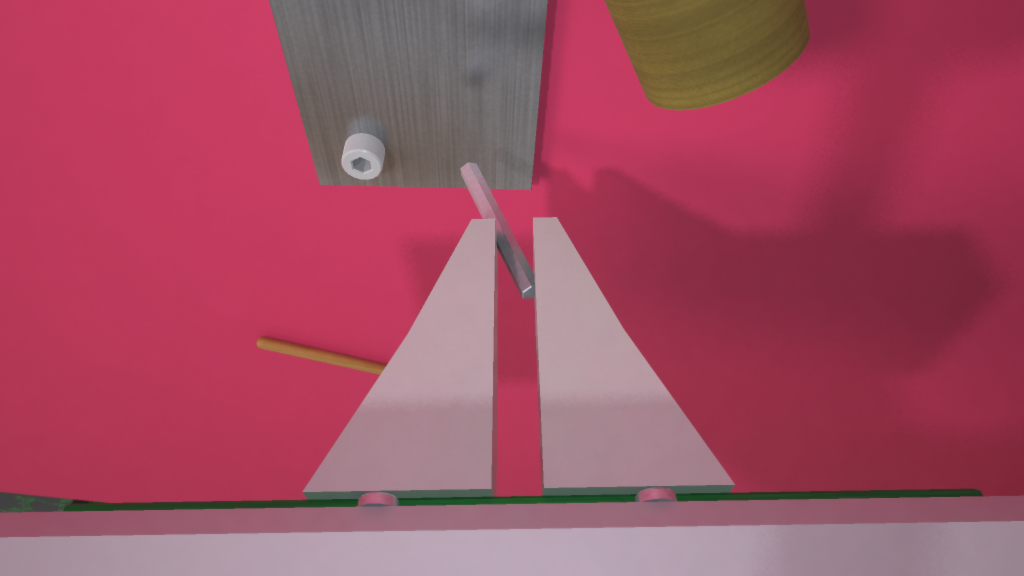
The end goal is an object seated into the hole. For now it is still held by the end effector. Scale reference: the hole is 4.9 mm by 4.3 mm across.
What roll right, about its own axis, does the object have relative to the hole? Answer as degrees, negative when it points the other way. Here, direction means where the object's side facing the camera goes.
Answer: -4

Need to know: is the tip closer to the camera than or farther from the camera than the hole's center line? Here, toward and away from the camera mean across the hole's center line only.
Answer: Closer

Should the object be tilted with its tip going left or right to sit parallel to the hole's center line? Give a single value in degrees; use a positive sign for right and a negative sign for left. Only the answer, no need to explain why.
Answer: 21

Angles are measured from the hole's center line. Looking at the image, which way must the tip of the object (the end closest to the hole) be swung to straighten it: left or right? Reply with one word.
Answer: right

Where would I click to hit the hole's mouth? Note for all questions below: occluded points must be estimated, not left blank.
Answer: (361, 165)

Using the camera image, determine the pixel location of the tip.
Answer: (468, 168)

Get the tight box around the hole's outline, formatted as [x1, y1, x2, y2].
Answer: [352, 158, 371, 173]

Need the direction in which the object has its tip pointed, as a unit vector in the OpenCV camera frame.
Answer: [-0.37, -0.76, 0.53]

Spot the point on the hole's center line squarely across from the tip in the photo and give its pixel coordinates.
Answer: (355, 196)

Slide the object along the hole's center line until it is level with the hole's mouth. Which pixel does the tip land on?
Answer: (469, 138)

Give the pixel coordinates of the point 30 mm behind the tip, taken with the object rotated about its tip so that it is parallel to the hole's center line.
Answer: (463, 276)
